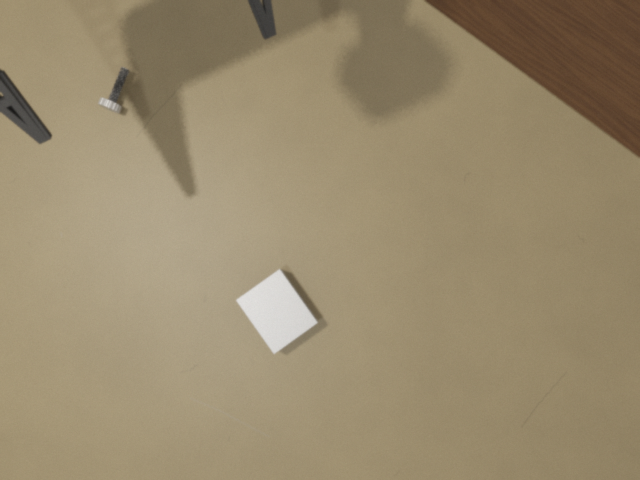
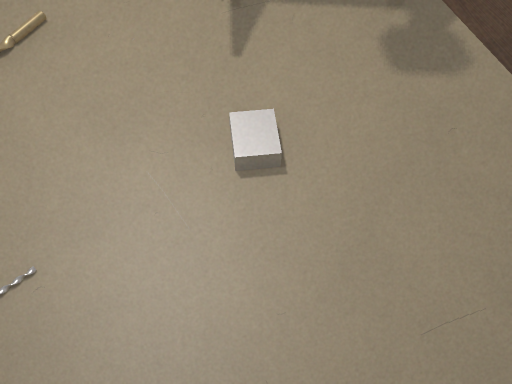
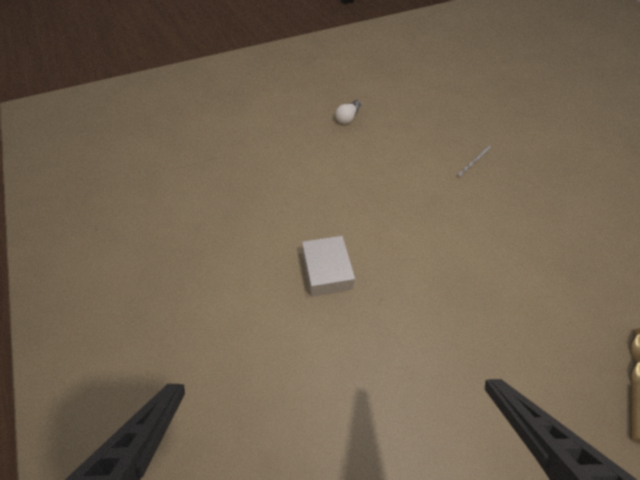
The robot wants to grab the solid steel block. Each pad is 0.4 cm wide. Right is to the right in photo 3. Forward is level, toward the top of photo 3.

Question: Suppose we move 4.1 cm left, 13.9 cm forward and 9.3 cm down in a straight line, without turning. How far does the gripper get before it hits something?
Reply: All the way
